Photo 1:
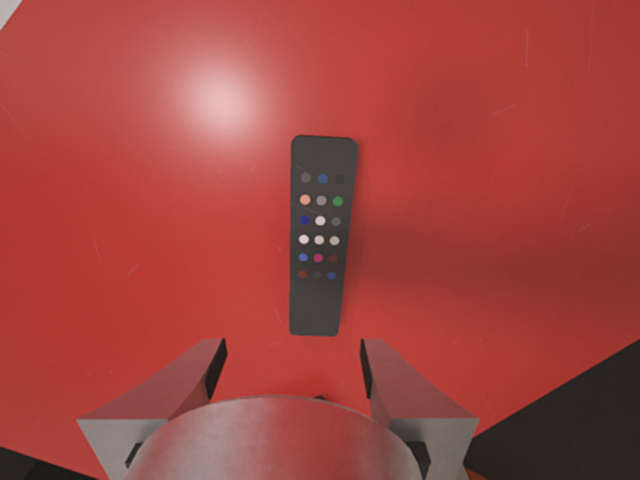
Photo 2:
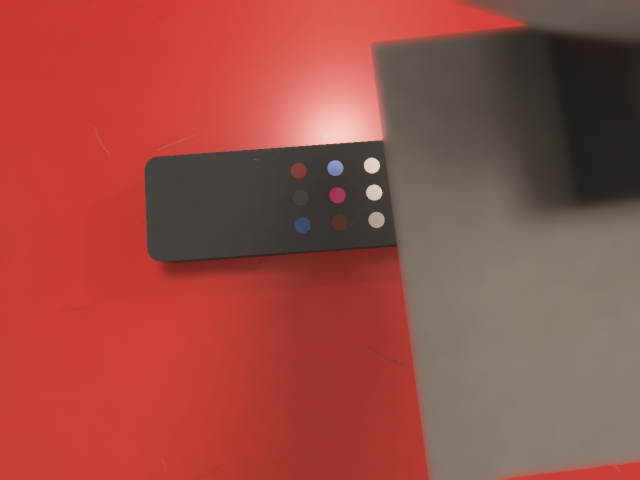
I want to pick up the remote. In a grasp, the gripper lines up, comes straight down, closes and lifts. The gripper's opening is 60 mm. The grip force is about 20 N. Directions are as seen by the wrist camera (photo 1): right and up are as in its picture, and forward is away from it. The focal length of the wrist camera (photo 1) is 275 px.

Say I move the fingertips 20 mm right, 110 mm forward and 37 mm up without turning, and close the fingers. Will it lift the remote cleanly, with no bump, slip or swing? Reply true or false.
false

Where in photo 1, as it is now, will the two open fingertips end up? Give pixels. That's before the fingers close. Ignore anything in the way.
(294, 253) and (364, 253)

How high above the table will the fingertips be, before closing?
7 mm

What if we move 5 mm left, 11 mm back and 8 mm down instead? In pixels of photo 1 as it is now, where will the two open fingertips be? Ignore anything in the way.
(205, 374) and (350, 374)

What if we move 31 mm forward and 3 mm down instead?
(246, 330) and (352, 331)

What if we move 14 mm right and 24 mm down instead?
(257, 398) and (390, 398)

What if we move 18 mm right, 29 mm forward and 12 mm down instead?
(276, 347) and (384, 347)
